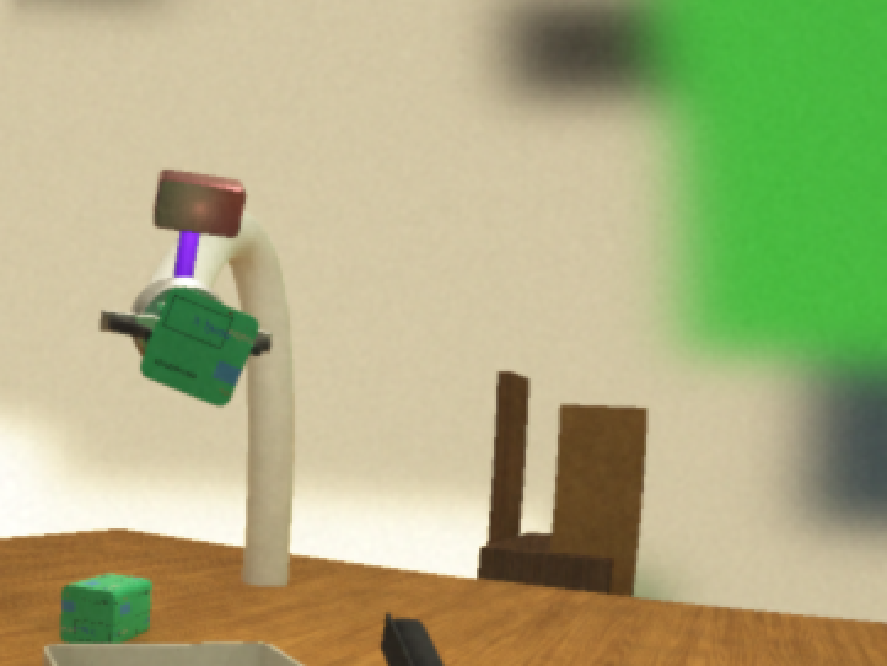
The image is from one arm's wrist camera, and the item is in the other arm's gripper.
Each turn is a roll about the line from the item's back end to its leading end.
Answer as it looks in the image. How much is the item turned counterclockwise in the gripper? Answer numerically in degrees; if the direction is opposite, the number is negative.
-14
